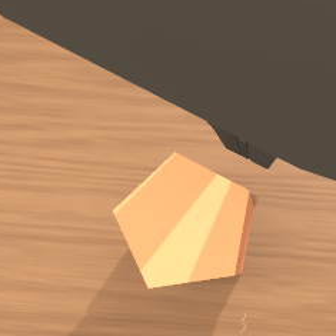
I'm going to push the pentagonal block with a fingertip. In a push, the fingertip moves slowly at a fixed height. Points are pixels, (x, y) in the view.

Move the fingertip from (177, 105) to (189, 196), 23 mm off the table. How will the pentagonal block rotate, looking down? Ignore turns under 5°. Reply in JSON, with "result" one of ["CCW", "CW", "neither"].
{"result": "neither"}
